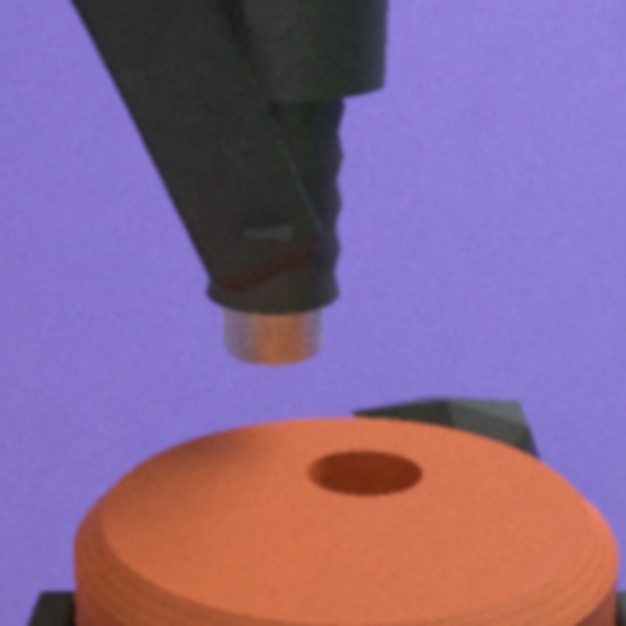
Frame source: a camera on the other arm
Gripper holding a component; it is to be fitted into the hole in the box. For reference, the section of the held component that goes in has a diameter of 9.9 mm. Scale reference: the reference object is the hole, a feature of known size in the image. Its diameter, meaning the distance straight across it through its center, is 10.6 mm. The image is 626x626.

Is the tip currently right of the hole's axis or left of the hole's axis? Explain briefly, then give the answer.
Tip at (272, 346), hole at (364, 472)
Gap along the axis ≈ 8.2 mm
Pushed straight in, it lands at (273, 424)
Its miss has a component of 91.0 px left
Scale that way ≈ 10.42 px/mm
Offset = 91.0 / 10.42 = 8.7 mm
Answer: Left

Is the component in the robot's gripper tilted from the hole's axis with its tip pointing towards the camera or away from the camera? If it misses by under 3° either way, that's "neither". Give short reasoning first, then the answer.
If it were straight, the component would be seen about 74° from end-on
It's seen about 67° from end-on
Its rear end leans 74 - 67 = 7° towards the camera, so its tip points away from the camera
Answer: Away

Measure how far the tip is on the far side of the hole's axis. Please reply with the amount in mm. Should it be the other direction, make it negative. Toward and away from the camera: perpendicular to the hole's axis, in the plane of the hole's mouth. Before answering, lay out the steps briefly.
Tip at (272, 346), hole at (364, 472)
Gap along the axis ≈ 8.2 mm
Pushed straight in, it lands at (273, 424)
Its miss has a component of 47.5 px away from the camera
Scale that way ≈ 3.86 px/mm
Offset = 47.5 / 3.86 = 12.3 mm
Answer: 12.3

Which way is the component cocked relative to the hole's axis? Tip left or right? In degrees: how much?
Left, 1°

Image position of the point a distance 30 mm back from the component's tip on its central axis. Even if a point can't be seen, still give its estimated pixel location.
(274, 36)

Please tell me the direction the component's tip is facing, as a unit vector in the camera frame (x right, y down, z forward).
[-0.02, 0.93, 0.38]

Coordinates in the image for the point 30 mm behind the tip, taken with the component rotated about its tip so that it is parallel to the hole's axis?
(269, 33)

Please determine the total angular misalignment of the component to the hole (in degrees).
6°
